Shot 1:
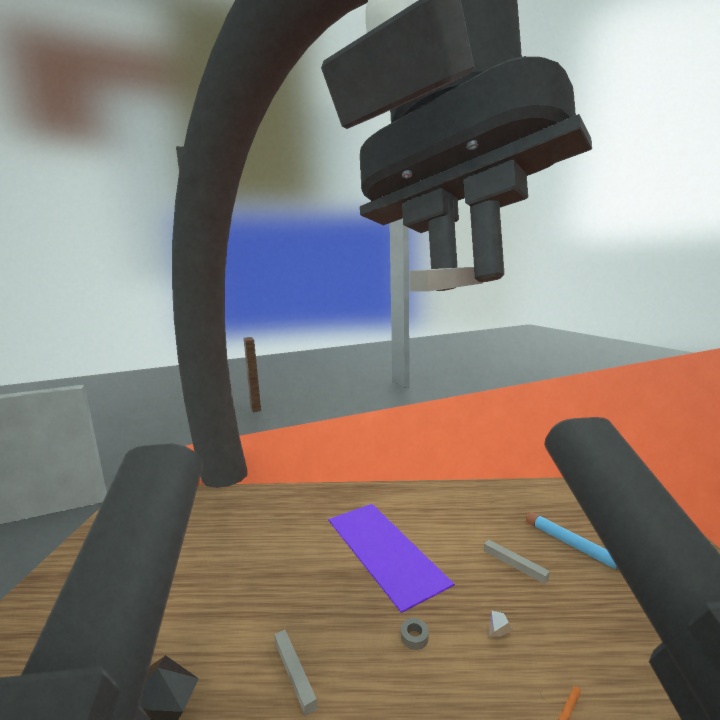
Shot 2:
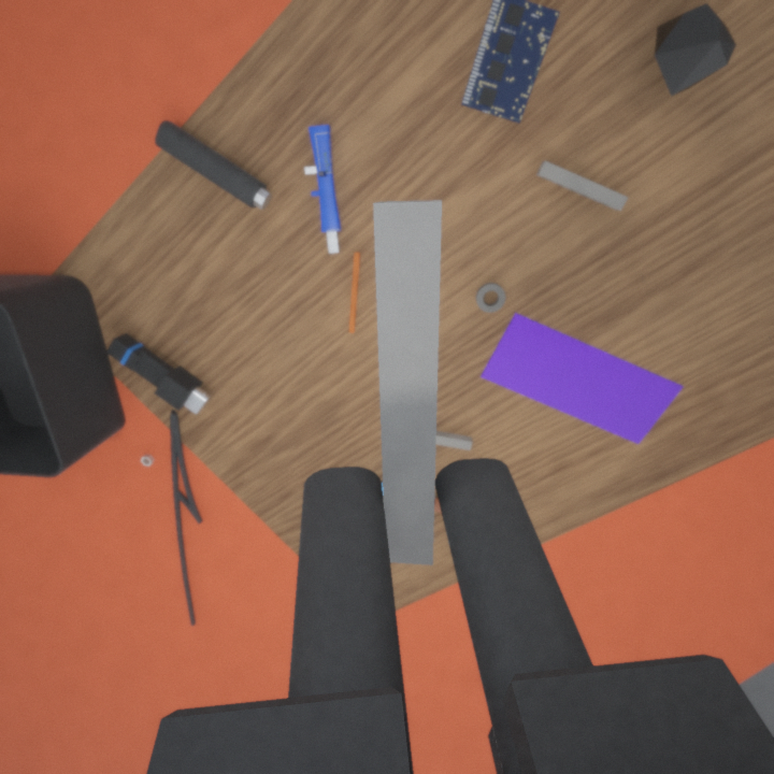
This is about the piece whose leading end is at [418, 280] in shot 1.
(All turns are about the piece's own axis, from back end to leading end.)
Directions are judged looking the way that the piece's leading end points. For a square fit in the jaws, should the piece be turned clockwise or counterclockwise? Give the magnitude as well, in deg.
12° clockwise
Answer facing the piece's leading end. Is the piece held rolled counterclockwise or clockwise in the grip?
Clockwise
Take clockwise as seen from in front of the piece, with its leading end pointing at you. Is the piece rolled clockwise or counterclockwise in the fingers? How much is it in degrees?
12° clockwise
